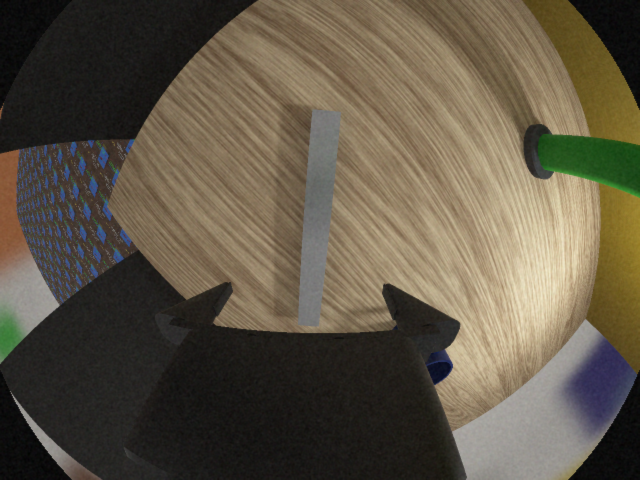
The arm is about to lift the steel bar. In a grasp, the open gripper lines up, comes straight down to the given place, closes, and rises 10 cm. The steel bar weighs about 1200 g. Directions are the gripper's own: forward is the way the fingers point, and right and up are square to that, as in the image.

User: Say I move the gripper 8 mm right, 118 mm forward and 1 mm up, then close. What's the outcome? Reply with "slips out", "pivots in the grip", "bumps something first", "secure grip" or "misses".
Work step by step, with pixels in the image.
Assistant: Open fingertips: [277, 230] and [363, 229]
Their height above the table: 10 mm
Way in: clear.
The fingers overlap it by 11 mm from their tips.
Width at the pads: 28 mm
Once gripped, the pads press on it about 5° from head-on.
Weight: about 1200 g
Center of mass: [316, 231], 2 mm horizontally from the middle of where it's gripped
The pads can hold that.
Answer: secure grip
